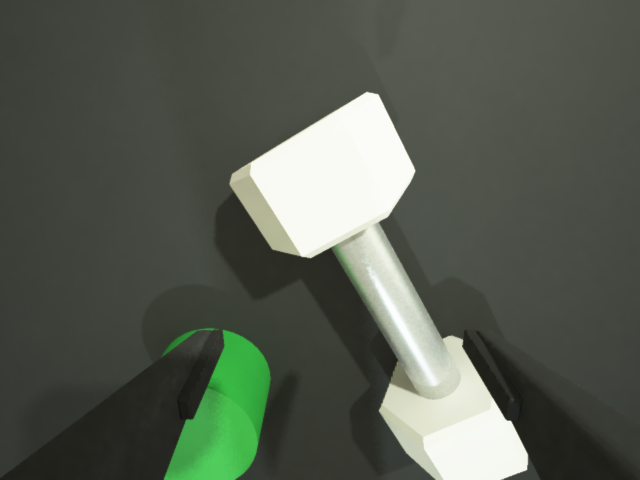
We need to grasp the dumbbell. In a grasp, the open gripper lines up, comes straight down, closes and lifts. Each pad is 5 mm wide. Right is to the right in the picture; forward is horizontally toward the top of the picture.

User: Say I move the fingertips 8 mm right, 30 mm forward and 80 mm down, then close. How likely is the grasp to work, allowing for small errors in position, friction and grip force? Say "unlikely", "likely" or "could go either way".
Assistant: unlikely

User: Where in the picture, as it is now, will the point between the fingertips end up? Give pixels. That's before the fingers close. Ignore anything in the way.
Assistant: [354, 164]

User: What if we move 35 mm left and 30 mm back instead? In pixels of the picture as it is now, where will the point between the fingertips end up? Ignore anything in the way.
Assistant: [206, 433]

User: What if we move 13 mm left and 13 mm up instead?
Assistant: [282, 373]

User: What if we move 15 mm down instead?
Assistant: [340, 305]

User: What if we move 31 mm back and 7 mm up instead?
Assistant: [341, 464]

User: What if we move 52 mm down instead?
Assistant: [335, 255]

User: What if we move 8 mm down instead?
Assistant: [341, 318]

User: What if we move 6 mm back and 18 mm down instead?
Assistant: [339, 318]

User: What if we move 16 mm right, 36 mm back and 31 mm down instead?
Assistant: [380, 374]
